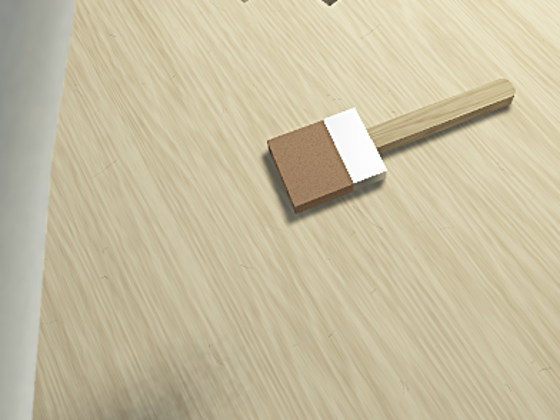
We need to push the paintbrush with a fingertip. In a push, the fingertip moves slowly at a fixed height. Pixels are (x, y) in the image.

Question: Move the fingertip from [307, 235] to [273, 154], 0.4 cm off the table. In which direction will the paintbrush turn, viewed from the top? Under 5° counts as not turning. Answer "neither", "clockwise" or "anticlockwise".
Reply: clockwise
